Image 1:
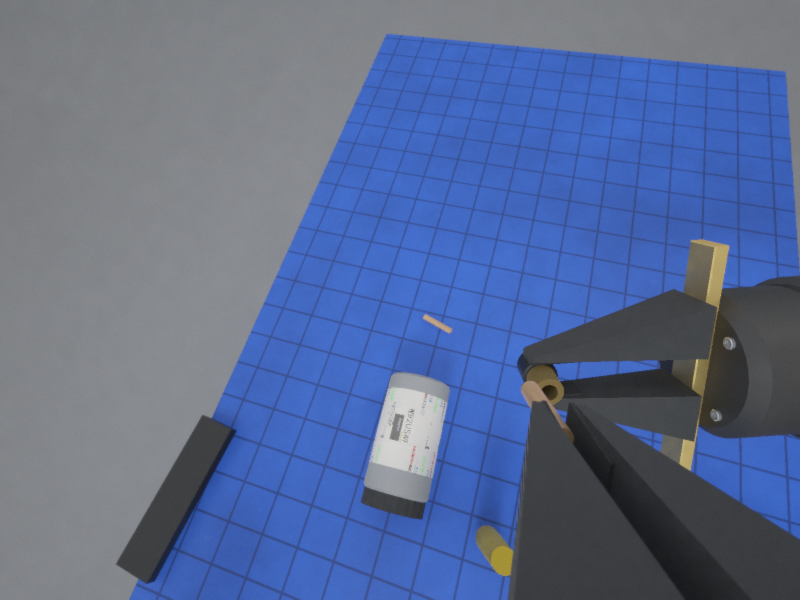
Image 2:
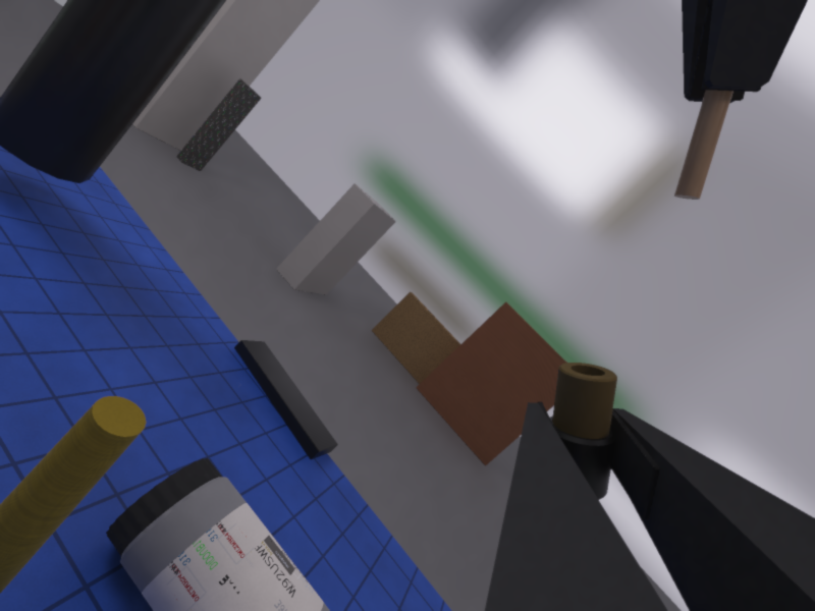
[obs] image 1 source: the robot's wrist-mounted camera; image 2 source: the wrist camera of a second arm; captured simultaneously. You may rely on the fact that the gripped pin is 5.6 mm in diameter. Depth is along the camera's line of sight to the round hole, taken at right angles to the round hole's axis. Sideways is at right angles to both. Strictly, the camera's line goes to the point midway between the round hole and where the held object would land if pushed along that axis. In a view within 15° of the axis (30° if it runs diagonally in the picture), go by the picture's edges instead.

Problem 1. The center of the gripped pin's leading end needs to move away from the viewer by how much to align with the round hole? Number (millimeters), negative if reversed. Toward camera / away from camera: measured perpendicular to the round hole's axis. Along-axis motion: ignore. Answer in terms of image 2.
-27.0
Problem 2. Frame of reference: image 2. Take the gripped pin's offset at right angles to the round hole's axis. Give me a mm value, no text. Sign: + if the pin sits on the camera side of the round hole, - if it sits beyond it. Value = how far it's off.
-27.0
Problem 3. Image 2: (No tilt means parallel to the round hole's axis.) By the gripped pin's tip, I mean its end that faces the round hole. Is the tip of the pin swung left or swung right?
It's swung left.
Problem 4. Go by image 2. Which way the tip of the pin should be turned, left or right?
It should be turned to the right.
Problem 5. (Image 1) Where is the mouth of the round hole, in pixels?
(549, 392)
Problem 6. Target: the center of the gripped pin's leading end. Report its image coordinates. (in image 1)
(529, 389)
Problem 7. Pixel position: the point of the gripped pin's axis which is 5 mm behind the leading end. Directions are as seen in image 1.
(534, 395)
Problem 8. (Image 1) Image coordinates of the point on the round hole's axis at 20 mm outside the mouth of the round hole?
(563, 419)
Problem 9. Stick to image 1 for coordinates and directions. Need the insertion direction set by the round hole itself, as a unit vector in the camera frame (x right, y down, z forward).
[0.06, -0.29, 0.95]
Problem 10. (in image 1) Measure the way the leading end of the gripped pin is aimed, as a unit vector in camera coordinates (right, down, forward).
[0.06, -0.17, 0.98]
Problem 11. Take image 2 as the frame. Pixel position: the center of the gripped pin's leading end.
(686, 197)
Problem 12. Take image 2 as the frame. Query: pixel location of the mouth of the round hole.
(587, 370)
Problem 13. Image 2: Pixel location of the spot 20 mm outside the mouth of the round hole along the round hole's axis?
(599, 283)
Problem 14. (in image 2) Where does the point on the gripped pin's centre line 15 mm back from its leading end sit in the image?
(705, 134)
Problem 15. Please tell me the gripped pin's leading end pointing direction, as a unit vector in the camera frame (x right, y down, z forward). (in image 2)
[-0.18, 0.96, 0.20]
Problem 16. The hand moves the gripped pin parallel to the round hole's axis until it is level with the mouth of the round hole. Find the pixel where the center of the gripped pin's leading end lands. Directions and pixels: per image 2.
(659, 355)
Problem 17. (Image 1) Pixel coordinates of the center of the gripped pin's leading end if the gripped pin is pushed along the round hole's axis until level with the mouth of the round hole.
(506, 338)
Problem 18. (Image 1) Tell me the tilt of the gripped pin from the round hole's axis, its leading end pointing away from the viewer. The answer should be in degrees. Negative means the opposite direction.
+6
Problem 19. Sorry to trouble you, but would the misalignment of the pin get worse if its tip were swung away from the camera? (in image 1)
Yes
